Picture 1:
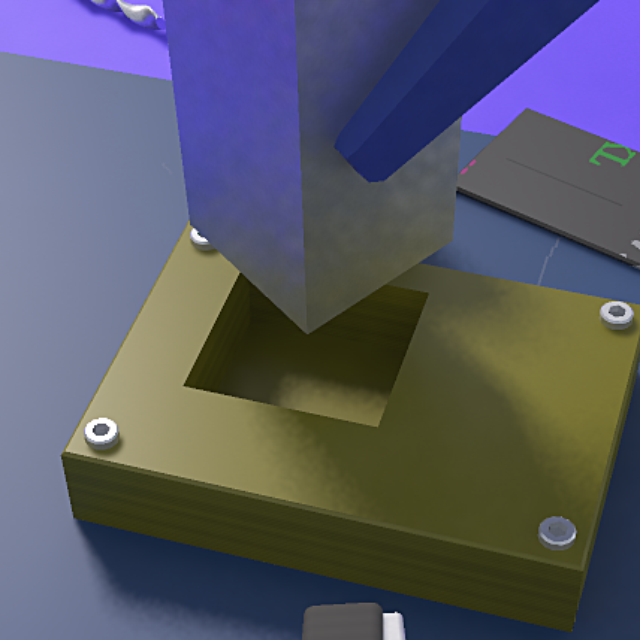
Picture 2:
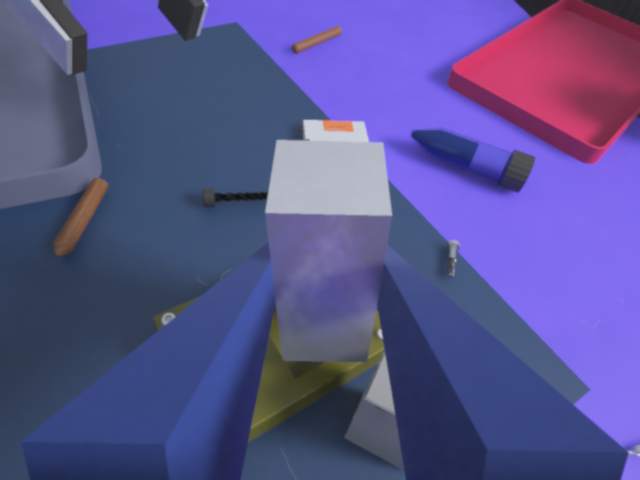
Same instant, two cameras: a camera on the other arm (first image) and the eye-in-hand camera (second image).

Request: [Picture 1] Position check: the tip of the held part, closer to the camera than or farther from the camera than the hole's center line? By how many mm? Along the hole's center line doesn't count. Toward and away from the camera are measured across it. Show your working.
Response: Picture 1: tip at (320, 232), hole at (309, 338)
Picture 2: tip at (325, 325), hole at (309, 326)
Let g be the gap along the axis, d the offset away from picture 1's camera, and s the offset to the right in picture 1
s ≈ 2.4 mm
In picture 1 it looks 18.6 mm out along the axis: 0.73 g + 0.69 d = 18.6
In picture 2 it looks 1.5 mm out along the axis: 0.47 g - 0.48 d - 0.74 s = 1.5
Solving: g = 16.6 mm, d = 9.4 mm
Answer: Farther, 9.4 mm

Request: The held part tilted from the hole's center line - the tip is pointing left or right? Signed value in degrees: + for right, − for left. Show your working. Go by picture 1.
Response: Tip at (320, 232)
30 mm back along its center line: (317, 103)
If it were straight, that would be at (318, 88)
The difference has a component of 1.5 px left
At about 6.18 px/mm, that's 1.5 / 6.18 = 0.2 mm
Its tail end leans asin(0.2 / 30) = 0° that way
Answer: 0

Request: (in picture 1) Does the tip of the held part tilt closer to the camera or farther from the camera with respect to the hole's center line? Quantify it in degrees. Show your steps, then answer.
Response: Tip at (320, 232)
30 mm back along its center line: (317, 103)
If it were straight, that would be at (318, 88)
The difference has a component of 13.6 px closer to the camera
At about 3.69 px/mm, that's 13.6 / 3.69 = 3.7 mm
Its tail end leans asin(3.7 / 30) = 7° that way, so its tip points farther from the camera
Answer: Farther, 7°

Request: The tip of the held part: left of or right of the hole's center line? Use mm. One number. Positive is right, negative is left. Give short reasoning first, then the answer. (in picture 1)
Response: Tip at (320, 232), hole at (309, 338)
Gap along the axis ≈ 16.7 mm
Pushed straight in, it lands at (321, 303)
Its miss has a component of 13.2 px right
Scale that way ≈ 5.47 px/mm
Offset = 13.2 / 5.47 = 2.4 mm
Answer: 2.4

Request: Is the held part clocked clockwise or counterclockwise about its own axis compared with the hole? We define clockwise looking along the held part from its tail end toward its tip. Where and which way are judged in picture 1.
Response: Clockwise
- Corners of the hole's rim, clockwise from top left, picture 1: (246, 257), (429, 293), (377, 427), (183, 386)
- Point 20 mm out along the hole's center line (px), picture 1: (307, 253)
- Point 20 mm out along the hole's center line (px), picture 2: (313, 304)
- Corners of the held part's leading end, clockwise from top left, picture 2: (288, 292), (363, 293), (367, 362), (282, 360)
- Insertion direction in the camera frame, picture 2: [-0.11, 0.61, 0.78]
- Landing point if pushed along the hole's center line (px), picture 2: (321, 342)
